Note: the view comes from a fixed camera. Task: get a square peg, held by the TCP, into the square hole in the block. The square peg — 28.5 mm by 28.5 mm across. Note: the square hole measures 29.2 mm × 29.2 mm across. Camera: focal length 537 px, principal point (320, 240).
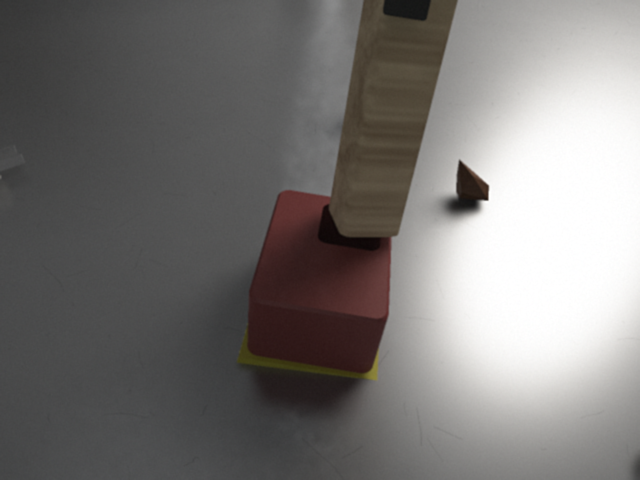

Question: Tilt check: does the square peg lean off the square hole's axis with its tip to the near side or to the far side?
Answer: Near side
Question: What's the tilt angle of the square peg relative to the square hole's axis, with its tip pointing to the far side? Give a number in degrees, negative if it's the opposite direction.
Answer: -10
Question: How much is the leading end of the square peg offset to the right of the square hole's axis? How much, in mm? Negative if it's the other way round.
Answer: 5
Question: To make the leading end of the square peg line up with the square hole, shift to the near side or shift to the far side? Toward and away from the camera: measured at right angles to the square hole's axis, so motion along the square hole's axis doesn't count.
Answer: Near side
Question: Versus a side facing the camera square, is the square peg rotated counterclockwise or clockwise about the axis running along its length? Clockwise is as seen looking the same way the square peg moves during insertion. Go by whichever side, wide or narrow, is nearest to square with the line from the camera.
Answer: Counterclockwise
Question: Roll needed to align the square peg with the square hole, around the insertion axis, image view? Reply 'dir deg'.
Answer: cw 18
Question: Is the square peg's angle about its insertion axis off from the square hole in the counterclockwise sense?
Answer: Yes.
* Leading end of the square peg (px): (362, 220)
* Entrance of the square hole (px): (350, 226)
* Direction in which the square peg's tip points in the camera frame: [-0.14, 0.83, 0.53]
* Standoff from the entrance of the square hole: 3 mm
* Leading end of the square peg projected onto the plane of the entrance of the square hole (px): (361, 225)
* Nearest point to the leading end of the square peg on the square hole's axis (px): (351, 221)
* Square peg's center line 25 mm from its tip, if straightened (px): (372, 177)
